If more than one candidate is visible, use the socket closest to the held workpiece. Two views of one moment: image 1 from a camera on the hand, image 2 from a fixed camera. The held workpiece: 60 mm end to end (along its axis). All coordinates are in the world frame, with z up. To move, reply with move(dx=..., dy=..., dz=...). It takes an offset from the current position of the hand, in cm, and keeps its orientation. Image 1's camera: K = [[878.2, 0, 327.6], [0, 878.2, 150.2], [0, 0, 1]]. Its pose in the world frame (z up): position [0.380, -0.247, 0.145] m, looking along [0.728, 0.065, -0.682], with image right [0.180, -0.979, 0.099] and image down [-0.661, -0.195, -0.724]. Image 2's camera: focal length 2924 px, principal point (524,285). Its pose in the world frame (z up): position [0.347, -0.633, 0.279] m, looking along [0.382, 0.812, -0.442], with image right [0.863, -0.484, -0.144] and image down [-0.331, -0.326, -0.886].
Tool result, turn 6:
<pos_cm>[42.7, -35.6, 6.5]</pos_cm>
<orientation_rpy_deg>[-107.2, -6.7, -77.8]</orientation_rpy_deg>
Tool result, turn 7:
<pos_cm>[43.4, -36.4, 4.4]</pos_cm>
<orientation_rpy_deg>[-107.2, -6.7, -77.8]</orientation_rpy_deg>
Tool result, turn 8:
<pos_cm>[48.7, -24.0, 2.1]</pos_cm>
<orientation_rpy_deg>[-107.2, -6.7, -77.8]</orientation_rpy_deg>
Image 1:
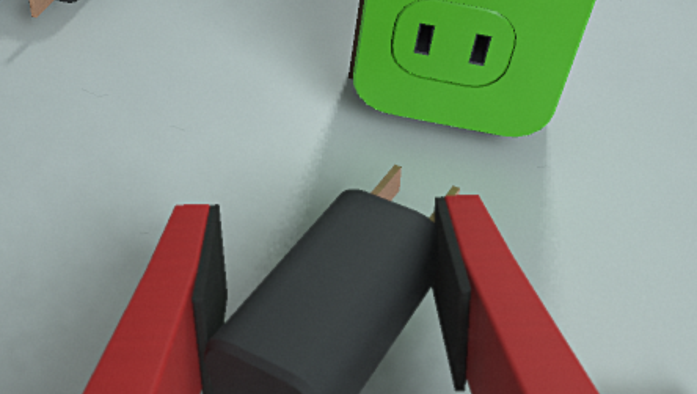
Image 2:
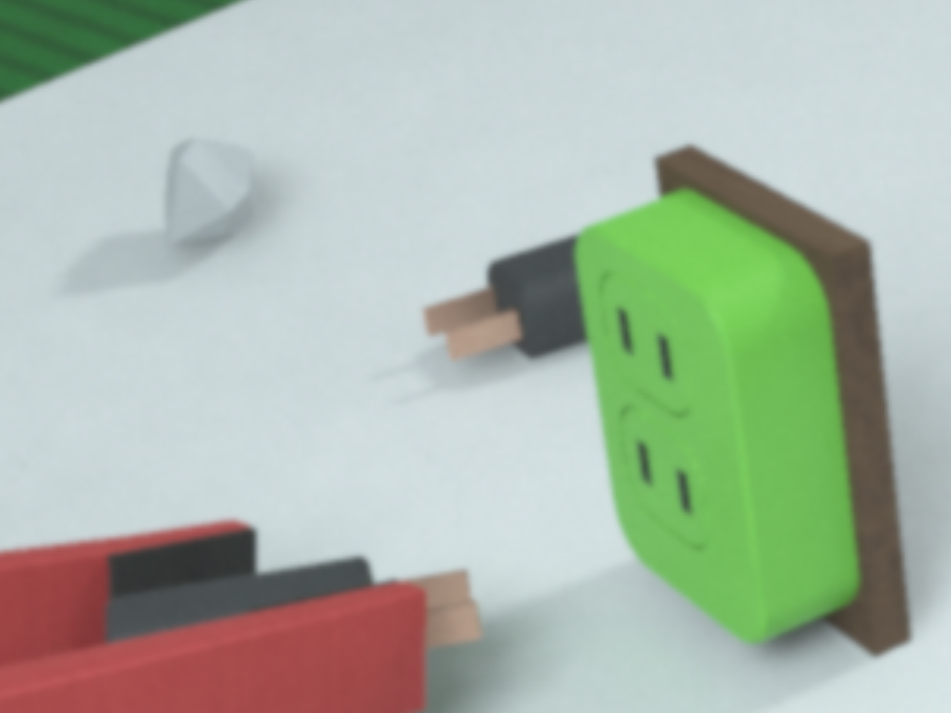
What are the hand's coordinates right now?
[48.7, -24.0, 2.1]
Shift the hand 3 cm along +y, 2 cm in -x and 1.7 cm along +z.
move(dx=-2.0, dy=3.0, dz=1.7)
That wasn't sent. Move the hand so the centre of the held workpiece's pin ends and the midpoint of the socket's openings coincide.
move(dx=3.8, dy=-0.1, dz=0.9)
